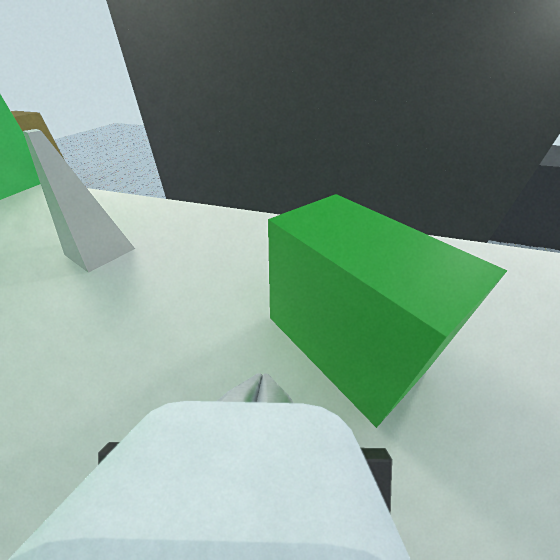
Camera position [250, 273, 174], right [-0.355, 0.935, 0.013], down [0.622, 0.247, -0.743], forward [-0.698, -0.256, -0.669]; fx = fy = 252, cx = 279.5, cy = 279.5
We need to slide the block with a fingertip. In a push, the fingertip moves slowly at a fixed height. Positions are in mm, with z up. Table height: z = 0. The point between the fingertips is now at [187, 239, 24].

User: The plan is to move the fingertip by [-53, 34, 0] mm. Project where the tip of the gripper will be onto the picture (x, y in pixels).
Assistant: [334, 333]

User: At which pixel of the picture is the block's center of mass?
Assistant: [354, 301]

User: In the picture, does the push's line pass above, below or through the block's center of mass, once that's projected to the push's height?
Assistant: Through it

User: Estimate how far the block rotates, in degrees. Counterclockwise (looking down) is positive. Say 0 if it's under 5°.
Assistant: 0

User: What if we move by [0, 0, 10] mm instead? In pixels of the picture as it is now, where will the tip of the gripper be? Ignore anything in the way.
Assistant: [261, 376]

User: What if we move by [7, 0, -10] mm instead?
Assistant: [258, 402]

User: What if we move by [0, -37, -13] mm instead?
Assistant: [213, 374]
